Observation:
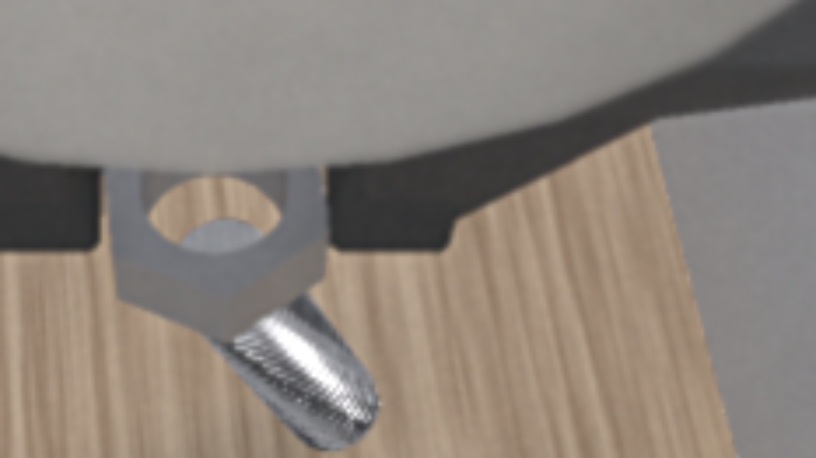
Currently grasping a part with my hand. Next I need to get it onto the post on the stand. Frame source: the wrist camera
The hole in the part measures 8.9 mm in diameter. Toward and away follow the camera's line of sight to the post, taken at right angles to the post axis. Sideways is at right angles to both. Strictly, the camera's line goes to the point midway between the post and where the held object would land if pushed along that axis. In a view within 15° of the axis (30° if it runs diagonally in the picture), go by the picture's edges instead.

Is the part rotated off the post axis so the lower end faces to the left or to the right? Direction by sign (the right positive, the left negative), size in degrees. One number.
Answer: -16

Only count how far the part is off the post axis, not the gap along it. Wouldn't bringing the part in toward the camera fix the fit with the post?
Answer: No

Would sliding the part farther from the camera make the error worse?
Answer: No

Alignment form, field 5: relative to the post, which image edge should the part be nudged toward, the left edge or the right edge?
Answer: Left edge

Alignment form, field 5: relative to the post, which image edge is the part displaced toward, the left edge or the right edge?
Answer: Right edge

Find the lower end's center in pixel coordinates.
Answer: (214,237)

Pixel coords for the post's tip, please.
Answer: (217,268)

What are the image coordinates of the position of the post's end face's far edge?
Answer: (187,231)

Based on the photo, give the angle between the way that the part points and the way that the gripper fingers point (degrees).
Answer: 0°

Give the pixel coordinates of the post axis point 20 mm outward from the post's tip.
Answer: (101,131)

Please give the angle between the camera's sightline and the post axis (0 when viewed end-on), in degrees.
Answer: 31°

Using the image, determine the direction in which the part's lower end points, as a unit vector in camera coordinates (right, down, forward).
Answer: [0.01, 0.47, 0.88]

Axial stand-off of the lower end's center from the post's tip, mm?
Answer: 9 mm

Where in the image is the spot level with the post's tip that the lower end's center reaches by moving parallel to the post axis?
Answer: (257,290)

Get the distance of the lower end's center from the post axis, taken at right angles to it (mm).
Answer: 4 mm
